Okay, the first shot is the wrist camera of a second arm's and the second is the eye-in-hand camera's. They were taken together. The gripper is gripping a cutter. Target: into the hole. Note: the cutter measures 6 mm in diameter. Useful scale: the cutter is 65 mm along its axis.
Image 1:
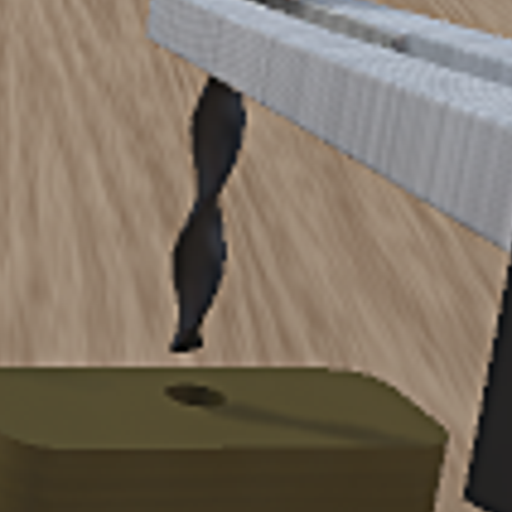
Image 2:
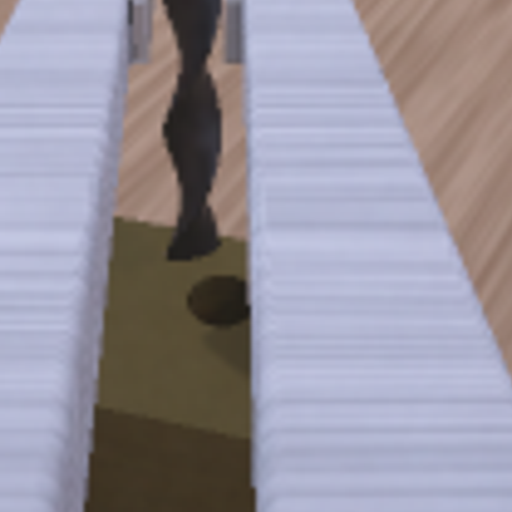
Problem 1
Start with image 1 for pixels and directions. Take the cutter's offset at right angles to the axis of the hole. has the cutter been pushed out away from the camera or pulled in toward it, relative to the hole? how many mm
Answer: pulled in toward the camera, 2.3 mm
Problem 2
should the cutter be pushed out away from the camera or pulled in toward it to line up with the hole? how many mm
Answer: pushed out away from the camera, 2.3 mm
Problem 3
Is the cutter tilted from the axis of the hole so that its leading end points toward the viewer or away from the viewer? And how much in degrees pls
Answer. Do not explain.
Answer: 1° toward
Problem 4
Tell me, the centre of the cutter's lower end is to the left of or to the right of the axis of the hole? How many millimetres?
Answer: 2.0 mm left
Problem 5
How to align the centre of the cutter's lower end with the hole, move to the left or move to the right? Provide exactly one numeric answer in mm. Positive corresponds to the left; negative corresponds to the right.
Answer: -2.0
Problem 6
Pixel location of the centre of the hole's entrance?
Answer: (196, 395)
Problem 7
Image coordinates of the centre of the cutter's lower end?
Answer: (186, 346)
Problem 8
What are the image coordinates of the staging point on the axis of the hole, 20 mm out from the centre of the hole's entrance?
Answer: (223, 226)
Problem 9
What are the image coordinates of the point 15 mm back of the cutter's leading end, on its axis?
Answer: (204, 217)
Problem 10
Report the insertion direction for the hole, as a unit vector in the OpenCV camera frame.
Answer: [-0.11, 0.92, 0.37]
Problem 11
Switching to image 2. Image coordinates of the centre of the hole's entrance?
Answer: (222, 300)
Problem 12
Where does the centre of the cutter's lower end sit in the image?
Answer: (193, 250)
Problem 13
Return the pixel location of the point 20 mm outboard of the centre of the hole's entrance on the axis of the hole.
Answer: (222, 127)
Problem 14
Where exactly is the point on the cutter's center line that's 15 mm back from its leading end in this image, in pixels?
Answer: (192, 116)
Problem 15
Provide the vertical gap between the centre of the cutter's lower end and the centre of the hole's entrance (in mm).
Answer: 6.3
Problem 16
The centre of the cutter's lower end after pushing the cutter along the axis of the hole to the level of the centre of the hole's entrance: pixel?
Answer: (193, 303)
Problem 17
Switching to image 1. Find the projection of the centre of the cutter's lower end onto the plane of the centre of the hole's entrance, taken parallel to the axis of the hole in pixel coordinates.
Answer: (177, 399)
